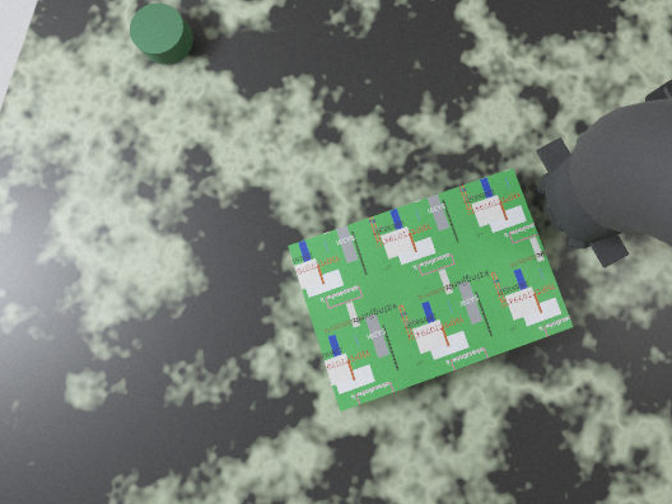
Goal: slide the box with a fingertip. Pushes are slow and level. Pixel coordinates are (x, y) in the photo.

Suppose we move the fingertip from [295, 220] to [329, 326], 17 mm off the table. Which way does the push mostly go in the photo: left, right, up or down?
down

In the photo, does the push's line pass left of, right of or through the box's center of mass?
Left of it

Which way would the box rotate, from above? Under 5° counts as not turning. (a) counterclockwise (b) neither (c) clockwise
a
